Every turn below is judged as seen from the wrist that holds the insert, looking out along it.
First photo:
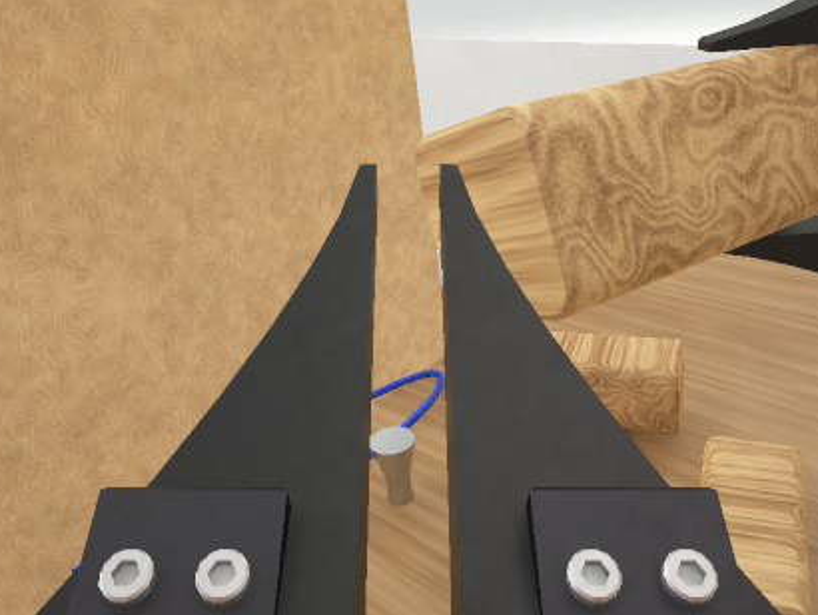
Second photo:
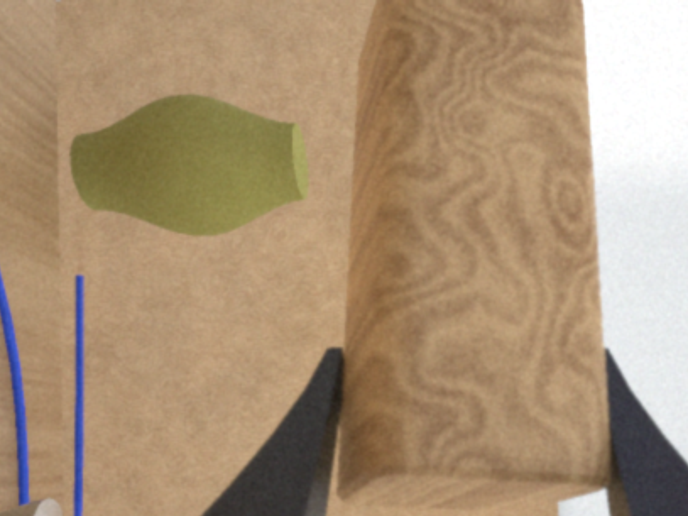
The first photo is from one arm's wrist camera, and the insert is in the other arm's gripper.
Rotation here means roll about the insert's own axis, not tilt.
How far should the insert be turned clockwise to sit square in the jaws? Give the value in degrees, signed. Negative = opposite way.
-20
